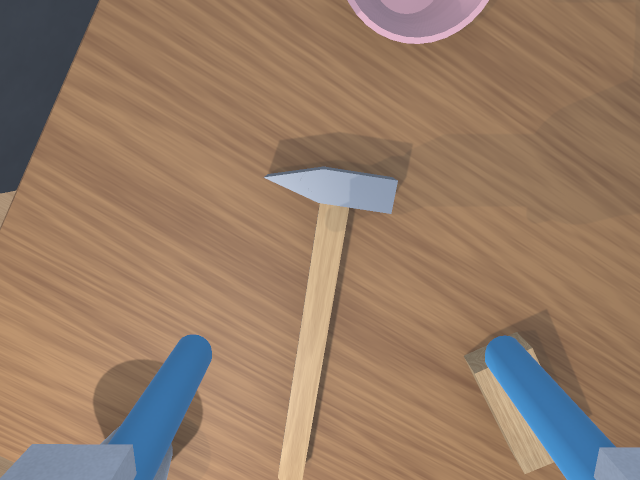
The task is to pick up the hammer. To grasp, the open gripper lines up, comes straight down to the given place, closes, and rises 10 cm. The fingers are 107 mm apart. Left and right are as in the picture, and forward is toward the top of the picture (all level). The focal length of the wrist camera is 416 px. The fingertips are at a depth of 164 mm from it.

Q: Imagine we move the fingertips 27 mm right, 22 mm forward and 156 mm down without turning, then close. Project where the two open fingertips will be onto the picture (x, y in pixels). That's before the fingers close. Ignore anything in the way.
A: [300, 218] and [445, 218]

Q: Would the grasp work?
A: Yes

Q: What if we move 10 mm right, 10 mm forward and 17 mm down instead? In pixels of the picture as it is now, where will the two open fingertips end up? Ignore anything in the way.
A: [244, 312] and [495, 313]

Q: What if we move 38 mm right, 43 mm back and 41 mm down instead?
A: [312, 386] and [520, 387]

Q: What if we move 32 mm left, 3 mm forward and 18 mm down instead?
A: [149, 323] and [395, 324]

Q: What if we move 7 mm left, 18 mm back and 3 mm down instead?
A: [199, 386] and [459, 387]

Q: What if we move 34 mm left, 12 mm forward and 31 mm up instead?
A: [76, 366] and [415, 368]

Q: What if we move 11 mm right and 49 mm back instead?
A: [245, 455] and [498, 457]

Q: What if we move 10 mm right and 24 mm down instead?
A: [247, 325] and [486, 325]

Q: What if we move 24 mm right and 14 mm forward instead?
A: [272, 320] and [551, 321]
